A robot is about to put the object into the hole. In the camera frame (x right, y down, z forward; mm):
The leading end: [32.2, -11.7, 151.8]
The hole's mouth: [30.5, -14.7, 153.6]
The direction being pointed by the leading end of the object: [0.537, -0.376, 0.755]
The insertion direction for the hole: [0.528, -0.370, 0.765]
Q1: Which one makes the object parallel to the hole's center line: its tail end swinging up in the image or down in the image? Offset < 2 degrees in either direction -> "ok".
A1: ok
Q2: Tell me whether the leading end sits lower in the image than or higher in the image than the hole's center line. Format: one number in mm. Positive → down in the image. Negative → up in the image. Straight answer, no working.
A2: 1.9
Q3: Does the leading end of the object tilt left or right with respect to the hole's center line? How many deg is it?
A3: 1 degree right
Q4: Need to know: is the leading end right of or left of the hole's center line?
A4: right
